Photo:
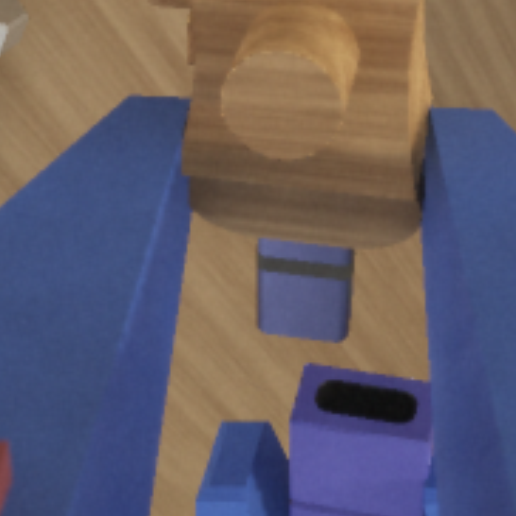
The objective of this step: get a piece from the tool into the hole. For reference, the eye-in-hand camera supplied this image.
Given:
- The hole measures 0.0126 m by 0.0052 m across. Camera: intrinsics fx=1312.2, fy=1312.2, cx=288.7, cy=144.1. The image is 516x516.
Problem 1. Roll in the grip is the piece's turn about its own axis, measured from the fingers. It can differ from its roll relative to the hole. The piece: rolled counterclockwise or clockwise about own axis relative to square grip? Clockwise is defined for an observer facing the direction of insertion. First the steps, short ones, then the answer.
Across its tip, its midline runs from (259, 322) to (347, 333)
Square in the fingers, that would run from (258, 326) to (347, 330)
So it's rolled about 8° clockwise
Final answer: Clockwise

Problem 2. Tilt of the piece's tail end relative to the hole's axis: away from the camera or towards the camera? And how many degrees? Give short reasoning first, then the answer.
If it were straight, the piece would be seen about 44° from end-on
It's seen about 52° from end-on
Its tail end leans 52 - 44 = 8° away from the camera, so its tip points towards the camera
Final answer: Away, 8°

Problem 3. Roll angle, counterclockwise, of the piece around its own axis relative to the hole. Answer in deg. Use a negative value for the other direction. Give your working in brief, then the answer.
Across its tip, its midline runs from (259, 322) to (347, 333)
Matched to the hole, that would run from (259, 321) to (346, 334)
So it's rolled about 2° counterclockwise
Final answer: 2

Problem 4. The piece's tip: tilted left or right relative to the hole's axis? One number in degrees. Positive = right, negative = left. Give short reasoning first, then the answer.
Tip at (302, 328)
30 mm back along its center line: (311, 115)
If it were straight, that would be at (304, 134)
The difference has a component of 5.2 px right
At about 9.02 px/mm, that's 5.2 / 9.02 = 0.6 mm
Its tail end leans asin(0.6 / 30) = 1° that way, so its tip points left
Final answer: -1

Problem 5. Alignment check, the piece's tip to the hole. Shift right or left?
Right

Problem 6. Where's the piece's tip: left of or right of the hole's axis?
Left
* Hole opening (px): (366, 401)
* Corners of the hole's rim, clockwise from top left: (321, 378), (417, 393), (412, 424), (313, 408)
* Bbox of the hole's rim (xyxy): [313, 378, 417, 424]
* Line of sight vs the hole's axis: 41°
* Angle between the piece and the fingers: 90°
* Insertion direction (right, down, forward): [0.00, 0.79, 0.61]
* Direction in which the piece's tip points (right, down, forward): [-0.03, 0.86, 0.50]
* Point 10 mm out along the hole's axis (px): (369, 346)
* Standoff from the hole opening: 11.4 mm
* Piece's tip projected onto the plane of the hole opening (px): (302, 390)
